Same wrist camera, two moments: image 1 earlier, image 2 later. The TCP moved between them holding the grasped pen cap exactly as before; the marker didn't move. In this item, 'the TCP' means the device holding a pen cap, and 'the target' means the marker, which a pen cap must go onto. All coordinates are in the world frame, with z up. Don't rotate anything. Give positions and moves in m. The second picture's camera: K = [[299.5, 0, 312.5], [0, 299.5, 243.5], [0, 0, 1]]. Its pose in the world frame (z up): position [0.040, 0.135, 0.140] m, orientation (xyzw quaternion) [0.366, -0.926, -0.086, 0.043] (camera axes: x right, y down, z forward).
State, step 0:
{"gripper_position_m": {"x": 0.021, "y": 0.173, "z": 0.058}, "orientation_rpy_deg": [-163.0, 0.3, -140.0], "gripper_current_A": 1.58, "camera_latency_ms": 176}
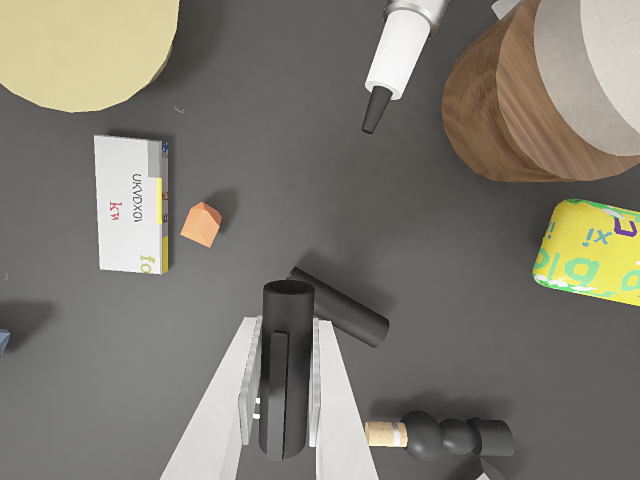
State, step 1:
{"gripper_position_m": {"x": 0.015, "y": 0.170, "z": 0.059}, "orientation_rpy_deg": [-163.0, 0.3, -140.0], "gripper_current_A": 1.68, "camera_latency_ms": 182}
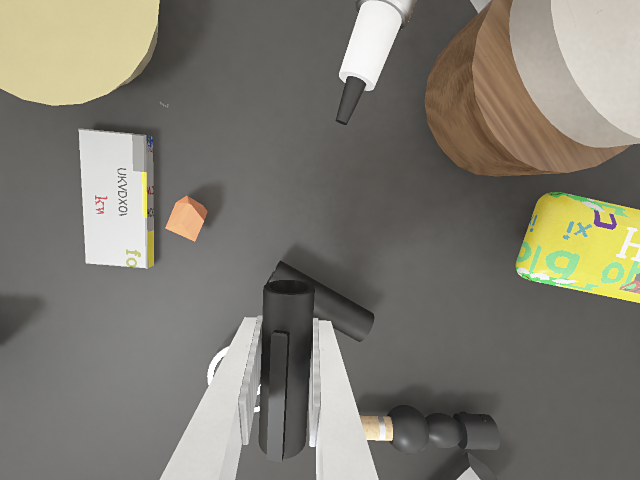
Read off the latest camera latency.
182 ms
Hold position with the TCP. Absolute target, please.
{"x": 0.015, "y": 0.170, "z": 0.059}
